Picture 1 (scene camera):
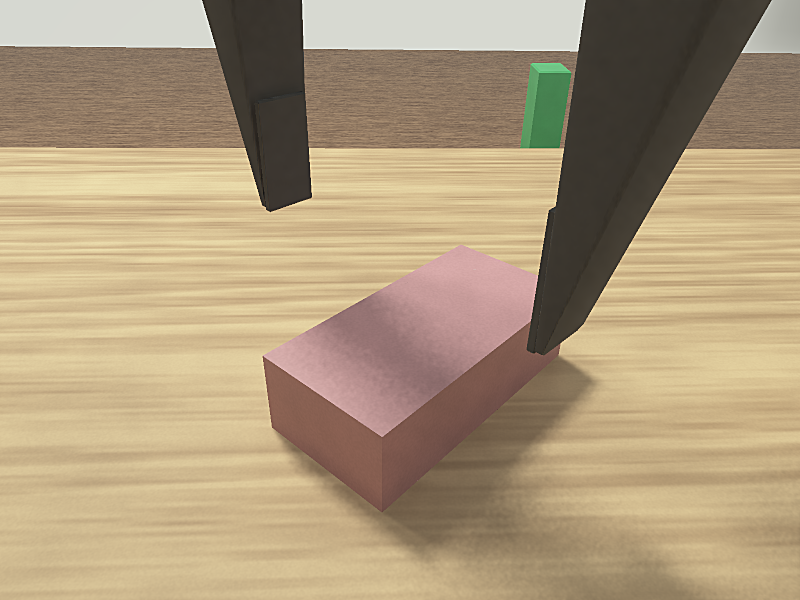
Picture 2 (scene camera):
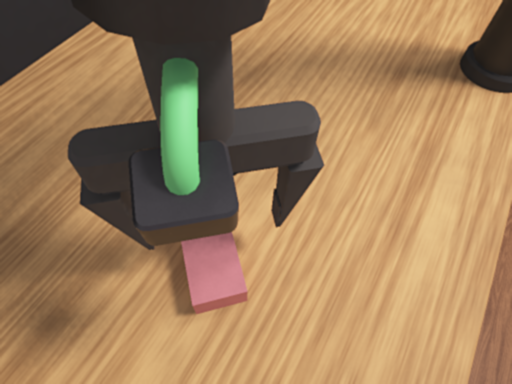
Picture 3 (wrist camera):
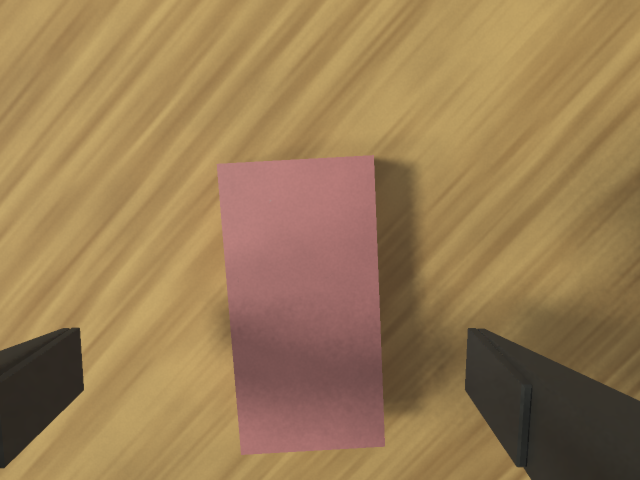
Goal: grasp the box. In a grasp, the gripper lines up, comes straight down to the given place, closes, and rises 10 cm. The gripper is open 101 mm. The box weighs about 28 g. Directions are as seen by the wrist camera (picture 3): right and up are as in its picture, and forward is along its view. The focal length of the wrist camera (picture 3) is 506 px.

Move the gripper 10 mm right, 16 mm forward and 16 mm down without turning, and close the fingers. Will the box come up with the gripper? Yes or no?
No

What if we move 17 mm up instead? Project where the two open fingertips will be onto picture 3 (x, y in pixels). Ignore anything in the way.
(82, 295) and (465, 296)

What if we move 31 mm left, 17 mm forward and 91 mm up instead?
(3, 37) and (345, 40)

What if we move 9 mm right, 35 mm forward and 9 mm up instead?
(159, 306) and (463, 307)

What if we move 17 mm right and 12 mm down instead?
(147, 402) and (529, 402)

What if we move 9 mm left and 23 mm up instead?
(48, 272) and (431, 273)
